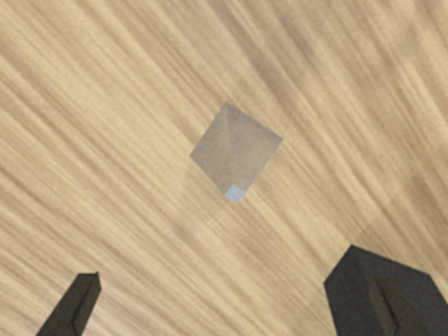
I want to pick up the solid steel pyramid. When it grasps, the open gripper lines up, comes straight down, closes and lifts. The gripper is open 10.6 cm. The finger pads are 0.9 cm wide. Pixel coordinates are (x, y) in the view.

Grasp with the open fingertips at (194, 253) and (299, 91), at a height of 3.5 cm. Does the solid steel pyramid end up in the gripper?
Yes
